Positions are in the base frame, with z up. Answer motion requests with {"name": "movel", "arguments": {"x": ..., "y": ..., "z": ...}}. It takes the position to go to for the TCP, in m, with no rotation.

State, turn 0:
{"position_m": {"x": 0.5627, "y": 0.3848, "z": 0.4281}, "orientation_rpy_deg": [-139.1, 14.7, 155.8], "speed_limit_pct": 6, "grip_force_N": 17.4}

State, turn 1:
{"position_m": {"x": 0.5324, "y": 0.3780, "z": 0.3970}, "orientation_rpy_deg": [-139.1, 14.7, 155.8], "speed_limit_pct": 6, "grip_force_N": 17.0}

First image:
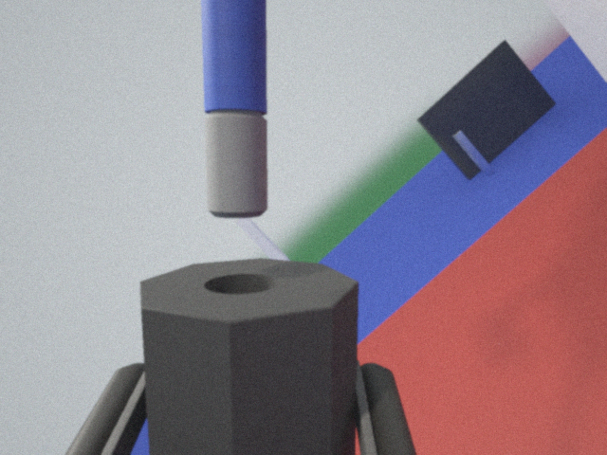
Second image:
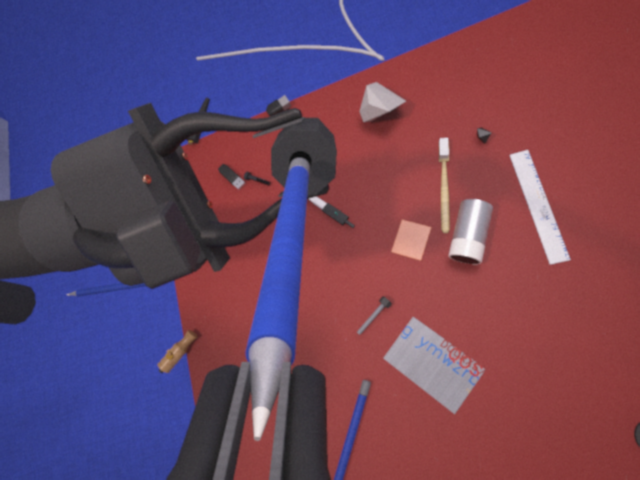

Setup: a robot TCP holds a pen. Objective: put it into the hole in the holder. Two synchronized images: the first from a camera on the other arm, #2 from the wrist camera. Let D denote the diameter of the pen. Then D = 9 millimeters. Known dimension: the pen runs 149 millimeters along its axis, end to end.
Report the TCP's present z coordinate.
0.3970
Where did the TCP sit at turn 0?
{"x": 0.5627, "y": 0.3848, "z": 0.4281}
